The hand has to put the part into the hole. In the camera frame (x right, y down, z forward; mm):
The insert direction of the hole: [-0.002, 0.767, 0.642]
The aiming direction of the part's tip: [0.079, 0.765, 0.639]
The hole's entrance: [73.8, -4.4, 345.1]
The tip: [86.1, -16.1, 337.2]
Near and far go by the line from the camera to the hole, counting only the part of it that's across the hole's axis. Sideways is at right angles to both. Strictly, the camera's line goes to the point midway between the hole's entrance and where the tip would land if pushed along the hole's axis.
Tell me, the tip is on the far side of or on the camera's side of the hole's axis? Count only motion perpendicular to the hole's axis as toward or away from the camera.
far side
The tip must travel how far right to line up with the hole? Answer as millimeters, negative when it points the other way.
-11
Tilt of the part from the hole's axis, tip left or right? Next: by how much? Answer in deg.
right, 4°
